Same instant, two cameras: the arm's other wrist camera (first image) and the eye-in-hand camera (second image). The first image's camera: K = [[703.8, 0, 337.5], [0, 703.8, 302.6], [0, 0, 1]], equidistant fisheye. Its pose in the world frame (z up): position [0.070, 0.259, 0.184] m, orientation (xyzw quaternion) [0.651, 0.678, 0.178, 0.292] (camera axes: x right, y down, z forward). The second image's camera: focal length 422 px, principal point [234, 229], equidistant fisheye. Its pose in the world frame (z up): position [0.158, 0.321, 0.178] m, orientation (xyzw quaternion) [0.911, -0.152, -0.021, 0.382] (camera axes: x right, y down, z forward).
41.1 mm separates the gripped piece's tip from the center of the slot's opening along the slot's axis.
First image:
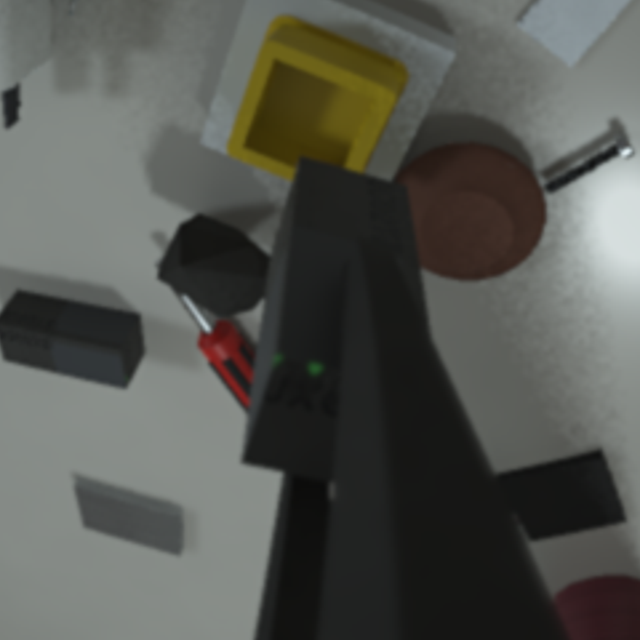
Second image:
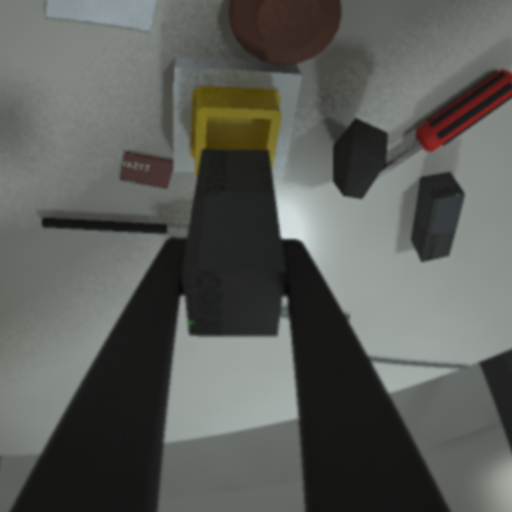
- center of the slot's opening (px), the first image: [306, 124]
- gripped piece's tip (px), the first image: [337, 216]
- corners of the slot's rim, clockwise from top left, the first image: [274, 58], [376, 100], [336, 186], [242, 147]
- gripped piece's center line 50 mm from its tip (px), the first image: [335, 401]
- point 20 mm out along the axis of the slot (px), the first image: [288, 161]
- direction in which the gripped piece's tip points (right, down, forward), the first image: [0.01, -0.60, 0.80]
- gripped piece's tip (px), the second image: [234, 178]
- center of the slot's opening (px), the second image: [236, 144]
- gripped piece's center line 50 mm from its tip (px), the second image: [233, 289]
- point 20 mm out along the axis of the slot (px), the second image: [240, 173]
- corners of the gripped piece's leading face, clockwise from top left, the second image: [201, 149], [269, 149], [265, 206], [203, 205]
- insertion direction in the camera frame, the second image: [-0.08, -0.70, 0.71]
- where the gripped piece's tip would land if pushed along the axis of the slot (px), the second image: [226, 115]
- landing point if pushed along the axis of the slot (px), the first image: [365, 128]

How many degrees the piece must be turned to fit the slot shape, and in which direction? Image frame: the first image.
4.3° clockwise

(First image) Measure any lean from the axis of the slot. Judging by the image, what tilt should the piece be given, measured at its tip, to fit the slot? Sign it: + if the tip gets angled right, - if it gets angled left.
7.7°

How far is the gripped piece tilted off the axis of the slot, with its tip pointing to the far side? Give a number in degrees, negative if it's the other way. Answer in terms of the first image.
5.4

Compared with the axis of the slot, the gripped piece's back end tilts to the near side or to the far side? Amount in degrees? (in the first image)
near side, 5.4°

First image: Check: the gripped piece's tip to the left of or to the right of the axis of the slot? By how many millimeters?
right, 13.7 mm

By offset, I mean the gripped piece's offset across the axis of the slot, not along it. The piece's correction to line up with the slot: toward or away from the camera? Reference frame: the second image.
Away

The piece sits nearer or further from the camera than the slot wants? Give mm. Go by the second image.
Nearer, 14.4 mm.
